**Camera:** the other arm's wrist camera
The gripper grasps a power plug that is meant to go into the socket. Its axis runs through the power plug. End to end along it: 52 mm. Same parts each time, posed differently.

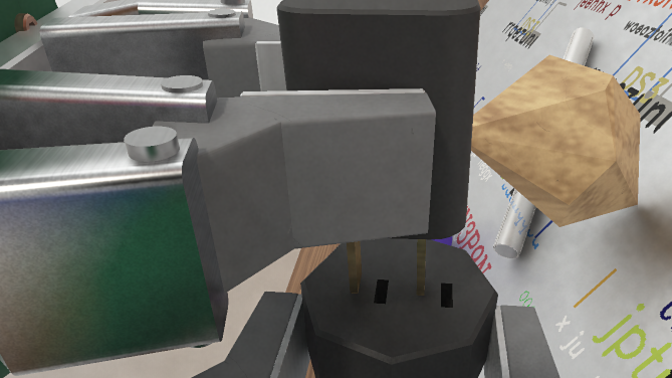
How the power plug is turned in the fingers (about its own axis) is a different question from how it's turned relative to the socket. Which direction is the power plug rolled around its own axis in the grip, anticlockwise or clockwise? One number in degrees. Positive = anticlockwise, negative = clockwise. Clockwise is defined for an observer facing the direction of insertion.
-12

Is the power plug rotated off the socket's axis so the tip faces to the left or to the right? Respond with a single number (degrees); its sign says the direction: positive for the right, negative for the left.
2

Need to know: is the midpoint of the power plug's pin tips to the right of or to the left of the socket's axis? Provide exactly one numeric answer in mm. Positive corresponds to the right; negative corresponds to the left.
-5.0
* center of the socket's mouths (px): [414, 293]
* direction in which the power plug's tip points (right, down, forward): [0.00, 0.84, 0.54]

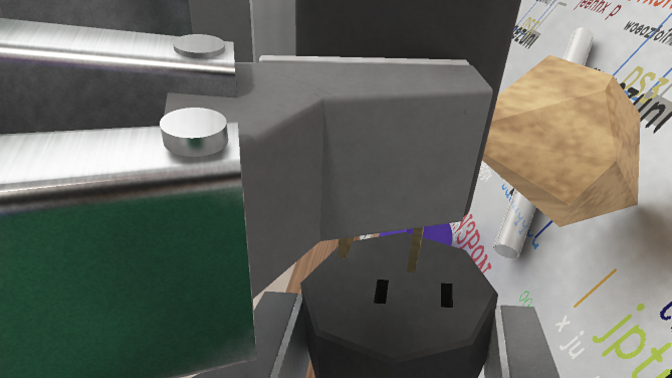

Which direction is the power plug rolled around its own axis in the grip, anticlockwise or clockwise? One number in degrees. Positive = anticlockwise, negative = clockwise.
-24

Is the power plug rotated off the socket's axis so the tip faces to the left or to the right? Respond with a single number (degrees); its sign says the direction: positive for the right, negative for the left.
-5

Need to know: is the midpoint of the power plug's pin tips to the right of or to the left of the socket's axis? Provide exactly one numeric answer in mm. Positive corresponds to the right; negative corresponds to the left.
-6.7
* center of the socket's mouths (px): [414, 293]
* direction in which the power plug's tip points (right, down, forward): [-0.13, 0.77, 0.63]

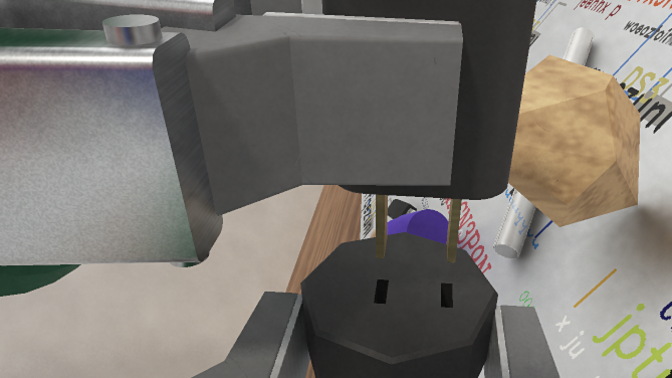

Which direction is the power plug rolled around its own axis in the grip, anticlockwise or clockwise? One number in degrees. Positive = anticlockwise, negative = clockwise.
0

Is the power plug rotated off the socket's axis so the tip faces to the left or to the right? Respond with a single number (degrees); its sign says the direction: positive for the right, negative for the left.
0

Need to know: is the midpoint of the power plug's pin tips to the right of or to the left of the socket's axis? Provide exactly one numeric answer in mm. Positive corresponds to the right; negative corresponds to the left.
0.0
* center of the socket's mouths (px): [414, 293]
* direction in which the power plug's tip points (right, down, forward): [-0.04, 0.82, 0.57]

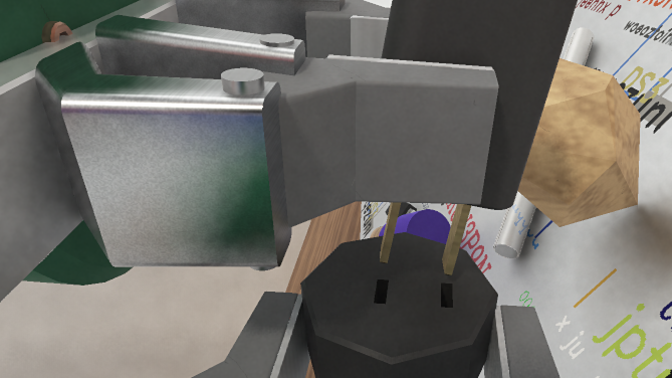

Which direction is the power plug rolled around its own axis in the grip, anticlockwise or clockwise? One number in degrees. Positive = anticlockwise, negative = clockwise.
1

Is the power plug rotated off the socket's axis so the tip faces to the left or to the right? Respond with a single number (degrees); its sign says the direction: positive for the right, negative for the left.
-10
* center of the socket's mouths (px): [414, 293]
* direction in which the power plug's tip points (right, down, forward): [-0.22, 0.90, 0.39]

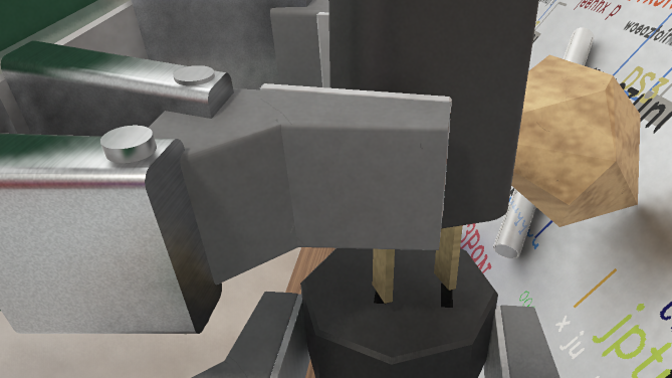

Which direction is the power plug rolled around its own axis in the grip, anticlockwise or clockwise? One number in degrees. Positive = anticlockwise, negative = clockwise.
29

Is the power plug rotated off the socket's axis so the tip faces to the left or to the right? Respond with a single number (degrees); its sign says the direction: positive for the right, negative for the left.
-1

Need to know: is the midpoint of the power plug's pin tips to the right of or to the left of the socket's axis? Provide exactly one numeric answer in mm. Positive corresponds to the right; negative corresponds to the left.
0.0
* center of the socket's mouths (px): [414, 293]
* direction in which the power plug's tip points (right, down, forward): [-0.05, 0.89, 0.46]

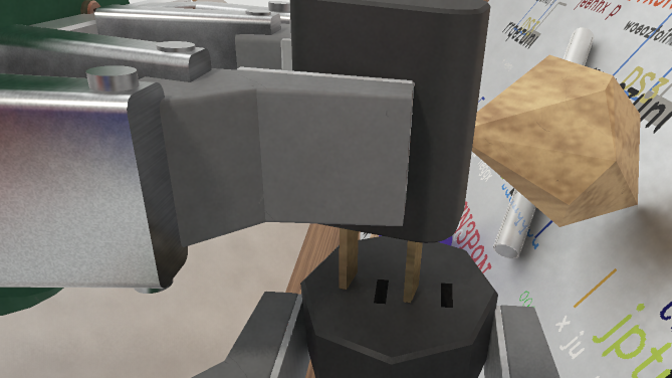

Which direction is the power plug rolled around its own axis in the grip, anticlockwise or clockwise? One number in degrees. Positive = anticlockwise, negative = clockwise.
-12

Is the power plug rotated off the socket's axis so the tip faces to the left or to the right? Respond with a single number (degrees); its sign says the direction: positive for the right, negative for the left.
-2

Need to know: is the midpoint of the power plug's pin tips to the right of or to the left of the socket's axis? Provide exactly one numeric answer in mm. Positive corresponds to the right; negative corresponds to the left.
-6.7
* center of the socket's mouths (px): [414, 293]
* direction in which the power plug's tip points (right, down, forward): [-0.07, 0.87, 0.48]

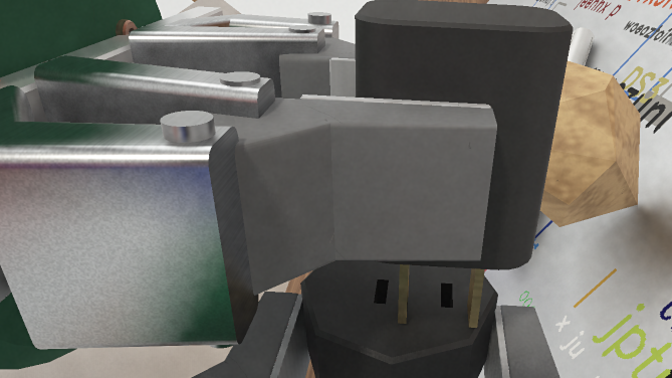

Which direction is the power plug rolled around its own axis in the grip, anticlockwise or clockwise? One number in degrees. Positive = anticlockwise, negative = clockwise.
0

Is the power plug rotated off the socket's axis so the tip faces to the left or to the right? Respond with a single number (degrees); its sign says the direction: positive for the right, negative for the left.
0

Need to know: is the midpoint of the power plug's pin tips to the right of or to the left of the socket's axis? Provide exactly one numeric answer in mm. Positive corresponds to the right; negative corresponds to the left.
4.7
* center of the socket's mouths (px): [414, 293]
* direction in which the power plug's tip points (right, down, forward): [-0.04, 0.86, 0.51]
